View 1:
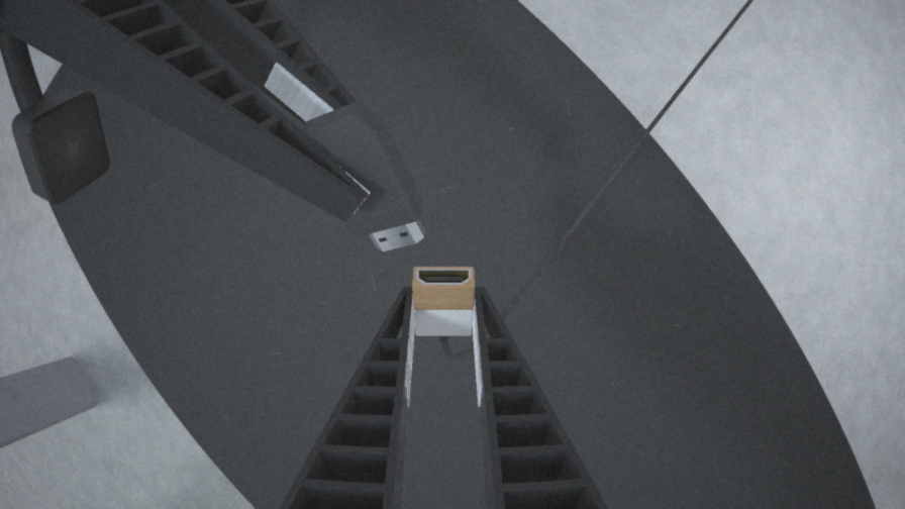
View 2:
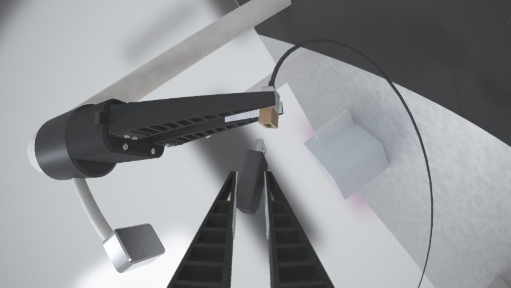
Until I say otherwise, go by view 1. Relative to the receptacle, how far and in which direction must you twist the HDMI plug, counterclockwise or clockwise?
Twist it 3.6° counterclockwise.

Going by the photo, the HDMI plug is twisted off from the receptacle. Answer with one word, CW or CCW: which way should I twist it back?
CCW

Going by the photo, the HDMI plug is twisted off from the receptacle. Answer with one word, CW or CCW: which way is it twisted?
CW

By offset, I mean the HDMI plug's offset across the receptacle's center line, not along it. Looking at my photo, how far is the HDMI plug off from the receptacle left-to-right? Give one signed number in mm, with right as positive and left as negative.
-11.7 mm

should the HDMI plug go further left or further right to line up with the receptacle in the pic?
further right

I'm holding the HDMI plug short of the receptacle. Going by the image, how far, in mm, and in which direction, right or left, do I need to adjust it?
11.7 mm, right

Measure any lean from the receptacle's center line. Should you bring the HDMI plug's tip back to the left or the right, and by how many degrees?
The left, 20.4°

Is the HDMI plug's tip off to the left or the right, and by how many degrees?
The right, 20.4°

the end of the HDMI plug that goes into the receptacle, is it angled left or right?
right
